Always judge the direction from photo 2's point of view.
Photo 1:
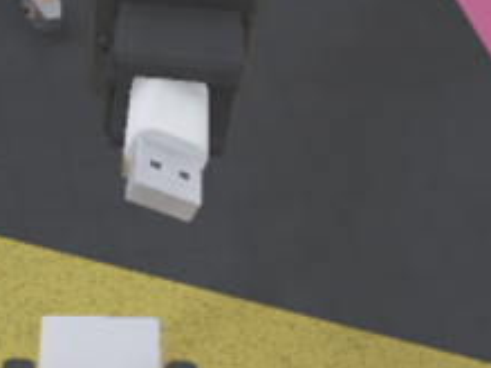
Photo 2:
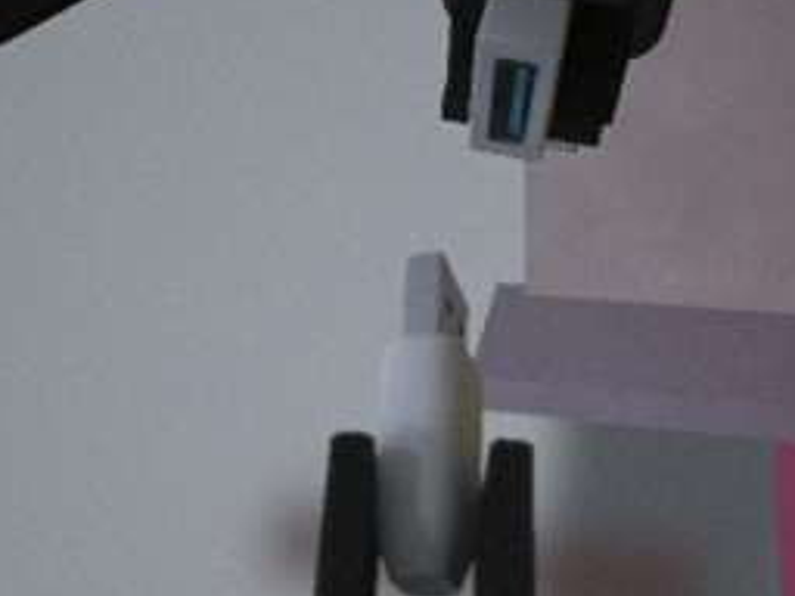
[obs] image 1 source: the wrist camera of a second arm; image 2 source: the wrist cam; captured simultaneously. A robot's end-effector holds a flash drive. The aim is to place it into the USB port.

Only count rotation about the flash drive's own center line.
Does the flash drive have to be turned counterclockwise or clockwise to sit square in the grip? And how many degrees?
Clockwise, 18°

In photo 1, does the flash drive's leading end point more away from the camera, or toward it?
Toward
